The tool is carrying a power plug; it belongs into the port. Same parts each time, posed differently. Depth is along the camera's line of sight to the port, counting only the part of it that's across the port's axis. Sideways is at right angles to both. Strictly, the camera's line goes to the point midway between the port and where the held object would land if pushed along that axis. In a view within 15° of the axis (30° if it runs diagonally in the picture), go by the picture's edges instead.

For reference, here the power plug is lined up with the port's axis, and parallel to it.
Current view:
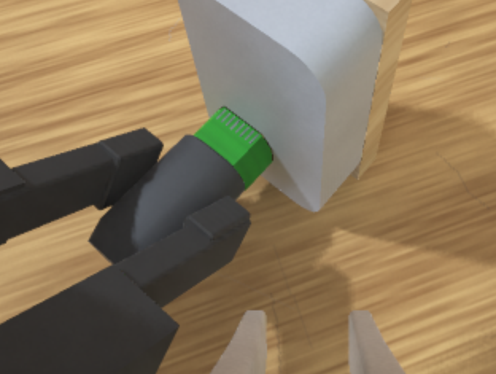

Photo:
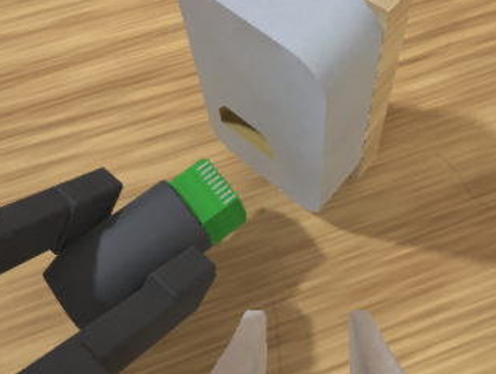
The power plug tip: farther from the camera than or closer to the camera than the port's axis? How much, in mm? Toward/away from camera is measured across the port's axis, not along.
0.6 mm farther
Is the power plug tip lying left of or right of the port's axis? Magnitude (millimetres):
6.1 mm right

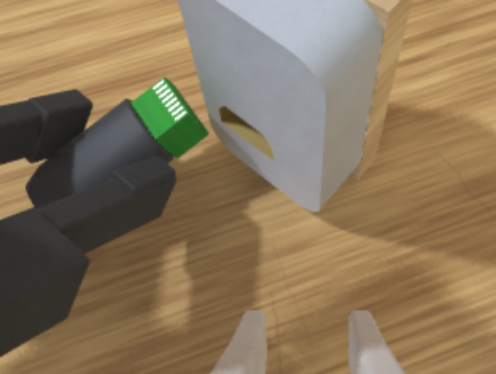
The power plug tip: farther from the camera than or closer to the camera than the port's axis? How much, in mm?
8.3 mm farther
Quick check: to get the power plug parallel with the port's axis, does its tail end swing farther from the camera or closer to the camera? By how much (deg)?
20.4° closer
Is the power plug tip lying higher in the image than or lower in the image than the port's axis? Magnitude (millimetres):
17.5 mm higher

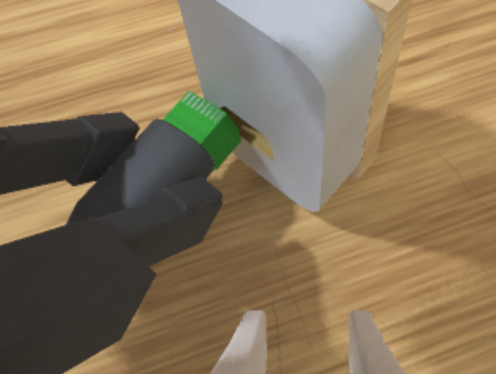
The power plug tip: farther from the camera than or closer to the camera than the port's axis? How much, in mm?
7.1 mm farther
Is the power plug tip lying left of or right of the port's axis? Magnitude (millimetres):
10.1 mm left

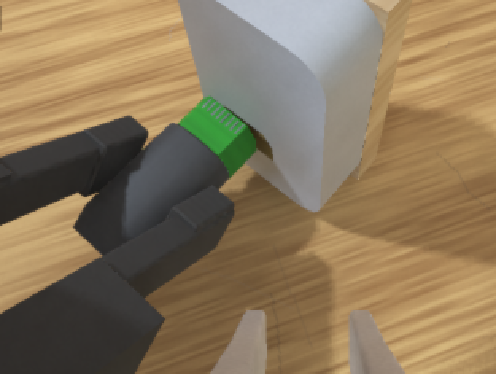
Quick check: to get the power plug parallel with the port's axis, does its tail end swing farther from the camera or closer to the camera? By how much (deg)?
0.9° closer
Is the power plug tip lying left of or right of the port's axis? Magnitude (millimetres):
5.1 mm left

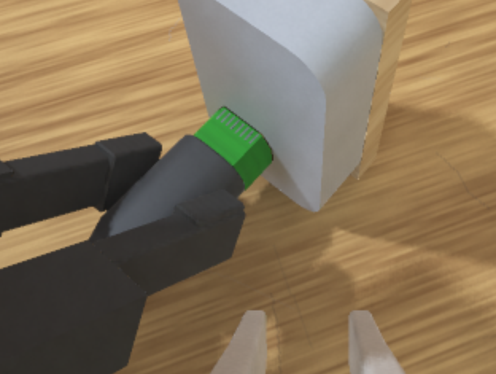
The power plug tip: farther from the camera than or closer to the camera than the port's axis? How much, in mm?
0.0 mm
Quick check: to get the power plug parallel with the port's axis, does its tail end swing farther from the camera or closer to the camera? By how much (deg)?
0.1° closer
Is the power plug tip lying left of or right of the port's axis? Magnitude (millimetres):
0.0 mm
